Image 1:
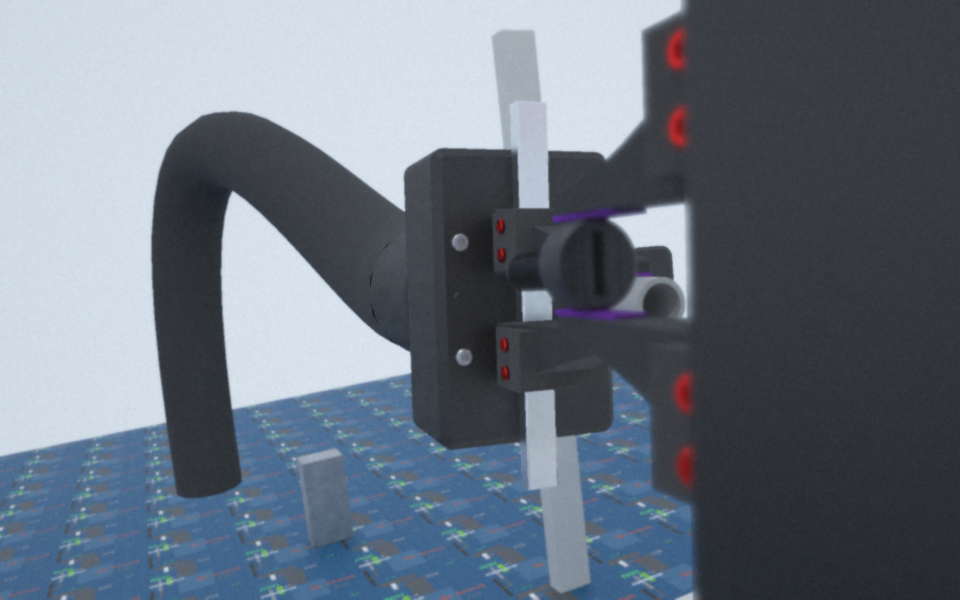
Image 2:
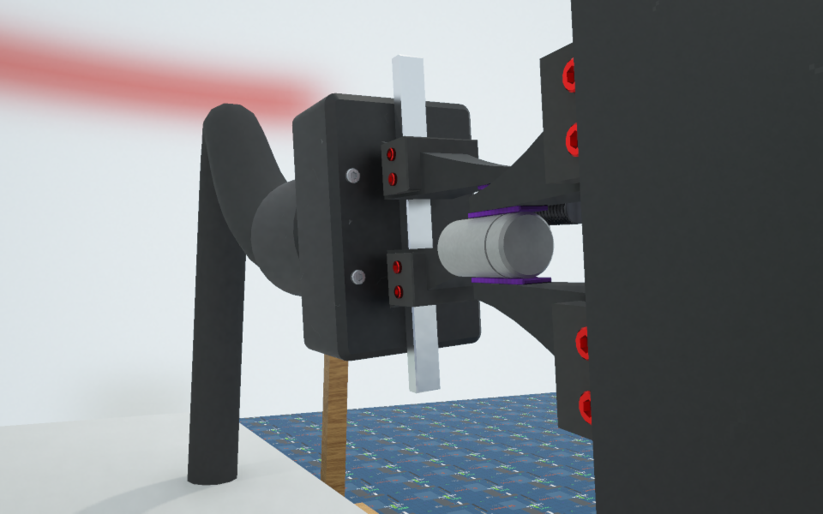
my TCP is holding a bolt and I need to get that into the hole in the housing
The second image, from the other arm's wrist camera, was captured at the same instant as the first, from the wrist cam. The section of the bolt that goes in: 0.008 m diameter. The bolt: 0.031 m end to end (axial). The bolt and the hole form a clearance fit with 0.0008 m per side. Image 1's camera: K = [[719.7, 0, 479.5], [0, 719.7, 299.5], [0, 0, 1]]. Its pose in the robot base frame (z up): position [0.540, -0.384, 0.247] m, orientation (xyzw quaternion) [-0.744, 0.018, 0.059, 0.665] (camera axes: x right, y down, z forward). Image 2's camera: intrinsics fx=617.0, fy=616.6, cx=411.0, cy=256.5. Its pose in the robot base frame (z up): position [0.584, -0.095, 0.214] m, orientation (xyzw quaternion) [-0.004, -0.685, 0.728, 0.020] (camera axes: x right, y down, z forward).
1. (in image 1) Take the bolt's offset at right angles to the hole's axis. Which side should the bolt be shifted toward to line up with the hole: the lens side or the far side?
the far side

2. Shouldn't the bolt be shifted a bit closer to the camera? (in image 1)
No

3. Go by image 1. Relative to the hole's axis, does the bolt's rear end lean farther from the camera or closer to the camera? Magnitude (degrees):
1° closer

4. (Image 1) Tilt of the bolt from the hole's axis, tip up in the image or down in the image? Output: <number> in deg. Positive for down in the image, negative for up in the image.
2

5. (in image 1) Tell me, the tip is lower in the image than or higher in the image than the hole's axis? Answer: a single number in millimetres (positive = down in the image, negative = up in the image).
-5.9
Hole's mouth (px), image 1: (661, 304)
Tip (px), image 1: (523, 272)
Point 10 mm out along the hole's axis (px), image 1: (689, 306)
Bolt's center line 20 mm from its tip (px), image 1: (567, 267)
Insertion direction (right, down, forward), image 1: [-0.34, -0.03, 0.94]
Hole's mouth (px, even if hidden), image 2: (462, 248)
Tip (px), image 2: (578, 207)
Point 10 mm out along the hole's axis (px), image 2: (441, 249)
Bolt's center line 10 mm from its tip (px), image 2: (552, 209)
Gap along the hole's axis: 0.3 mm
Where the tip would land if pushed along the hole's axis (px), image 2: (579, 207)
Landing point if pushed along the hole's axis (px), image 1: (522, 272)
